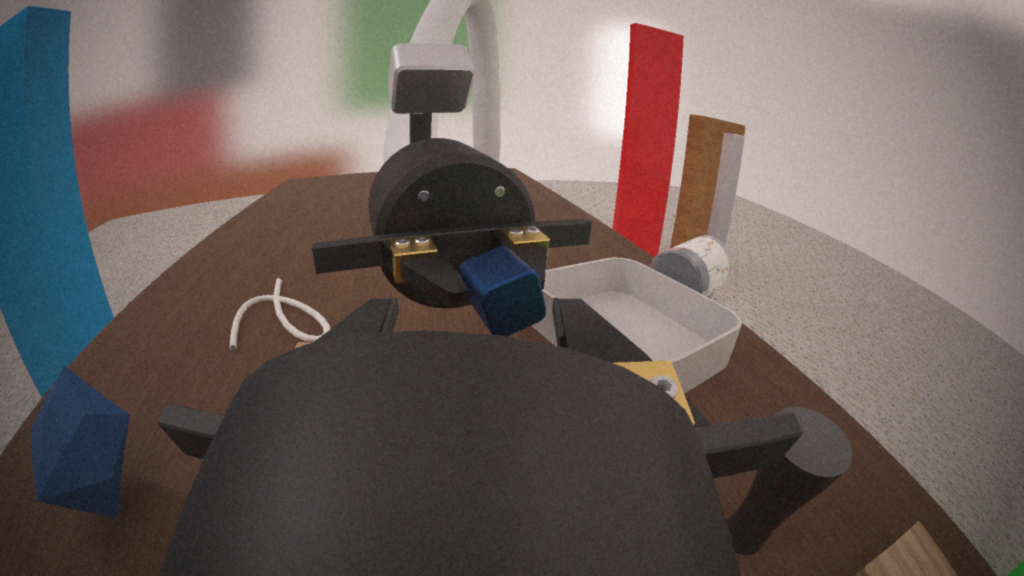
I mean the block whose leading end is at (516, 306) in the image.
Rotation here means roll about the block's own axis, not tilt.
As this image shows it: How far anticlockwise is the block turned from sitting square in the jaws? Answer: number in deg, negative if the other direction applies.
+18
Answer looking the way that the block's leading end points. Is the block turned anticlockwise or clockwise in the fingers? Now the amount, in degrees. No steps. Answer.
Clockwise, 18°
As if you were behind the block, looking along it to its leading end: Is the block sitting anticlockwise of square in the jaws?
No
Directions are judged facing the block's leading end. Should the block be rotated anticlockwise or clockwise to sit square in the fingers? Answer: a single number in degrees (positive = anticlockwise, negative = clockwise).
-18
